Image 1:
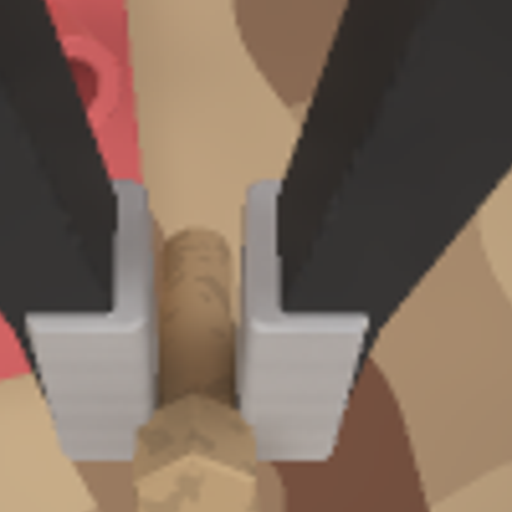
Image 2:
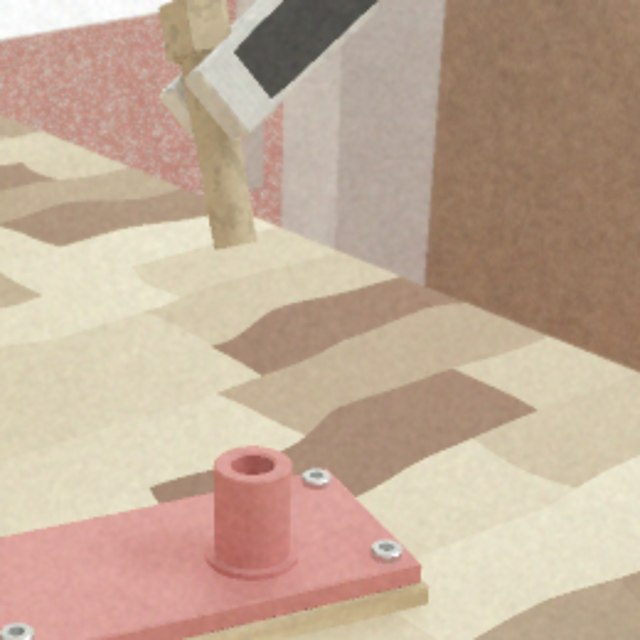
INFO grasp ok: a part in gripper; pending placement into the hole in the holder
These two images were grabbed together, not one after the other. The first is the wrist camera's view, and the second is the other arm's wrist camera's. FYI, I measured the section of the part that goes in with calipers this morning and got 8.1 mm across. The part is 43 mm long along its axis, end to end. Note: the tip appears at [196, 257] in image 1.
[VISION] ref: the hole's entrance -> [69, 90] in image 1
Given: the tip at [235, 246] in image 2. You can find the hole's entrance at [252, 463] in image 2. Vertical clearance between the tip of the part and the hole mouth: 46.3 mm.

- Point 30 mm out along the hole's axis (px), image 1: [140, 173]
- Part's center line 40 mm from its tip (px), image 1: [196, 487]
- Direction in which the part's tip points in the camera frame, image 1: [0.01, -0.62, 0.78]
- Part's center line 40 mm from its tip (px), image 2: [194, 18]
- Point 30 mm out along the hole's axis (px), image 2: [253, 324]
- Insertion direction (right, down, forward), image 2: [0.03, 0.84, 0.55]
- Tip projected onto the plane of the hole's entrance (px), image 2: [236, 468]
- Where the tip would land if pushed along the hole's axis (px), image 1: [77, 114]

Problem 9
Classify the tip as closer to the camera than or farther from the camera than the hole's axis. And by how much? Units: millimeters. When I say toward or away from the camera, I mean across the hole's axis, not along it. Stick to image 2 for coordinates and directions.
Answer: Closer, 2.2 mm

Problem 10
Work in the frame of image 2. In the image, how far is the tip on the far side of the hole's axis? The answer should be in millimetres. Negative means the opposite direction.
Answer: -2.2

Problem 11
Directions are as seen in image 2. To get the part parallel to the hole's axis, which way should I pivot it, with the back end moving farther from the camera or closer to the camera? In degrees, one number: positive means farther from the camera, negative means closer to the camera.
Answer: -19.3

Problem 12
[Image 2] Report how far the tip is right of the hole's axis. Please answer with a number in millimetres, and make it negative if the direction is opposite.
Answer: -3.3

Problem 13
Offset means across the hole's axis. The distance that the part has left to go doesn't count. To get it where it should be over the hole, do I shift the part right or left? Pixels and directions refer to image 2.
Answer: right

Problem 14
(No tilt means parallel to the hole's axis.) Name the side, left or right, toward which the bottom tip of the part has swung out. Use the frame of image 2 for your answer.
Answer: right
